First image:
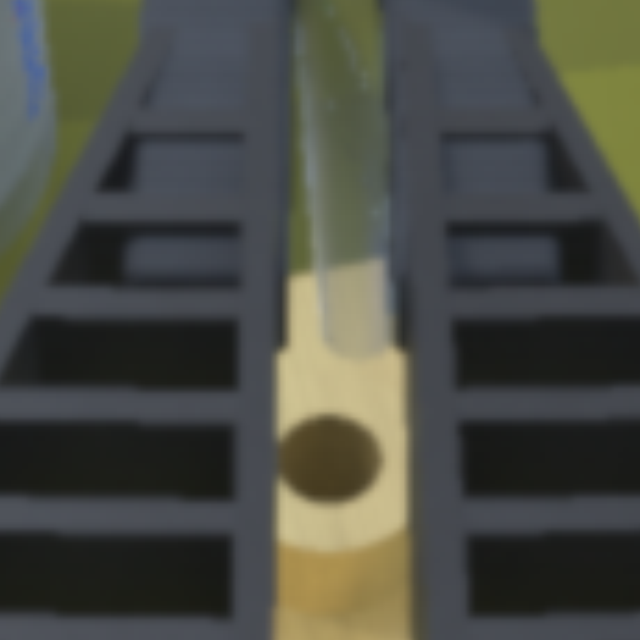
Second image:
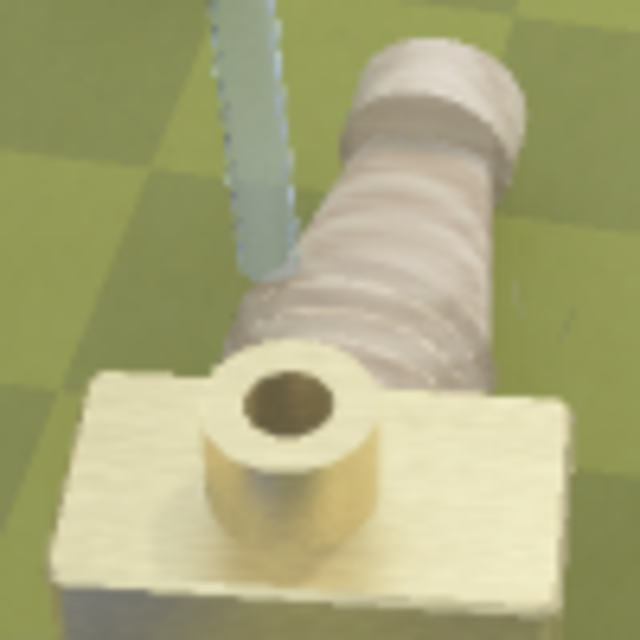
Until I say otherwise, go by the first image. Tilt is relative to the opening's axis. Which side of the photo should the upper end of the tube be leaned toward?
The right.
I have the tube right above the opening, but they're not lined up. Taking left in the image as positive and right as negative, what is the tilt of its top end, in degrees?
3°
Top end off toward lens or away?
toward
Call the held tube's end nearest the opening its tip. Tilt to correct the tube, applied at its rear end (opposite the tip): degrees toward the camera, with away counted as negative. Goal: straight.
-4°
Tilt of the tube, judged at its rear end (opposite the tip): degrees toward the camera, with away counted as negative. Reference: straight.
4°
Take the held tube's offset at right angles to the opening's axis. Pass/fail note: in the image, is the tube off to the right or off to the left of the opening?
Off to the right
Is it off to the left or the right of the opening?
right
